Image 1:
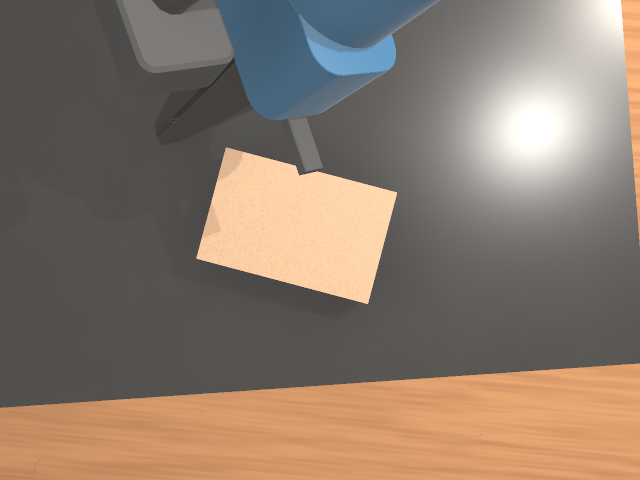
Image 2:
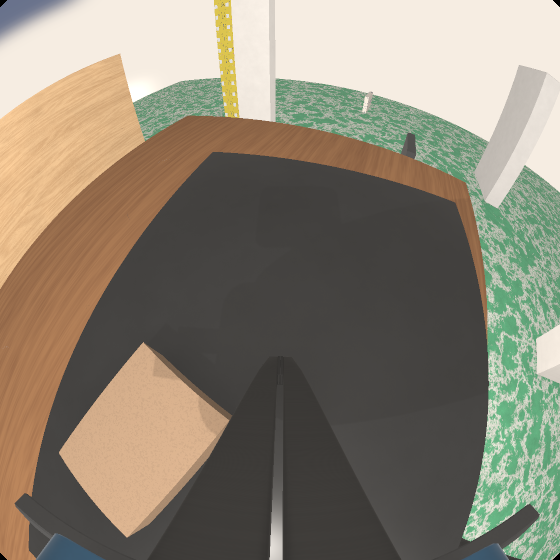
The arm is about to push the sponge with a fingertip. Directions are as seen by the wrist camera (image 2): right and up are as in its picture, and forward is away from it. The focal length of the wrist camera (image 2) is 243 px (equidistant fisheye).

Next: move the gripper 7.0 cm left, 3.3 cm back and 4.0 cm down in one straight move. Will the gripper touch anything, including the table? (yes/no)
yes

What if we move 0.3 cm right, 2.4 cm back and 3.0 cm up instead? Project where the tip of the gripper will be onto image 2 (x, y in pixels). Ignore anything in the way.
(287, 315)
